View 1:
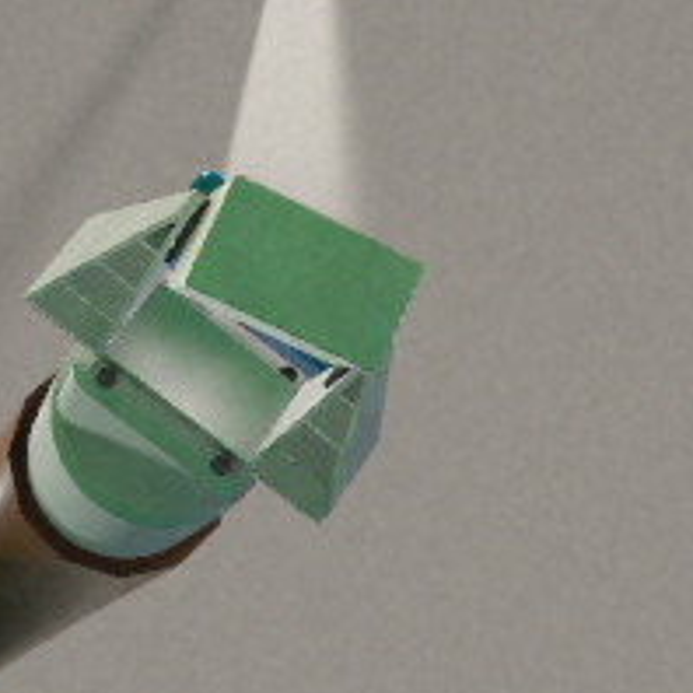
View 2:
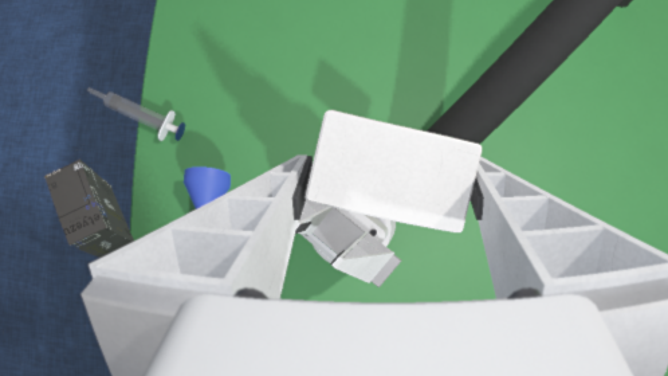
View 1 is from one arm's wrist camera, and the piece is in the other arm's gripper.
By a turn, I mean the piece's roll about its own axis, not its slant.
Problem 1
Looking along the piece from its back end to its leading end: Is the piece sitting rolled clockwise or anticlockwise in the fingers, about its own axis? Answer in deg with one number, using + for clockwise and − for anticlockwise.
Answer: 13

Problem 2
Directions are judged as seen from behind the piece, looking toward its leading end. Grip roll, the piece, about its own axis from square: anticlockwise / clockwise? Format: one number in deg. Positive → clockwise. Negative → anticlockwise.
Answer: 13

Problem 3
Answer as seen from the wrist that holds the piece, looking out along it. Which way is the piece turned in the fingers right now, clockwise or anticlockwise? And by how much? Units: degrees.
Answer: Clockwise, 13°

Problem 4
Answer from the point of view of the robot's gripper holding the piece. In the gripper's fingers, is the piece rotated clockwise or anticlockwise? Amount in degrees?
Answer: Clockwise, 13°
